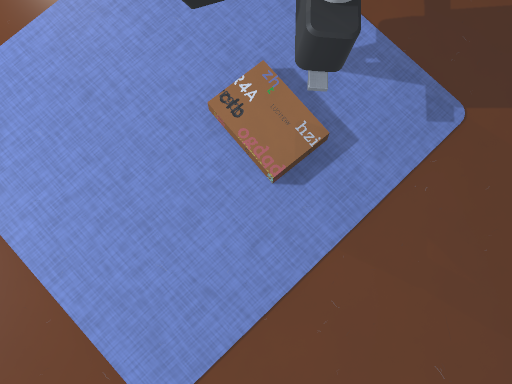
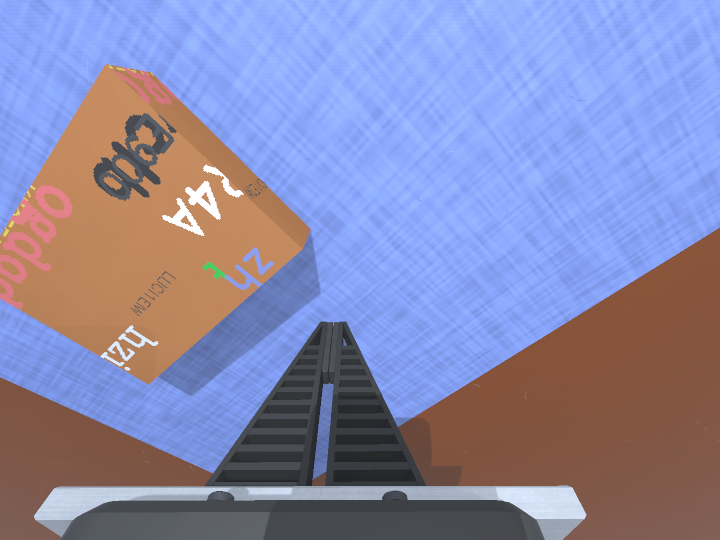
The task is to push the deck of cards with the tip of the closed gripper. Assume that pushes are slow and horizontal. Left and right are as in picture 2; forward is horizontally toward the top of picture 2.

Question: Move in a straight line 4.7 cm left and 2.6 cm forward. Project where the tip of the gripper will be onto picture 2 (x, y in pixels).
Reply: (197, 270)

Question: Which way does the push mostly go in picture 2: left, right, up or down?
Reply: left

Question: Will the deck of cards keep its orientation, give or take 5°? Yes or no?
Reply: Yes
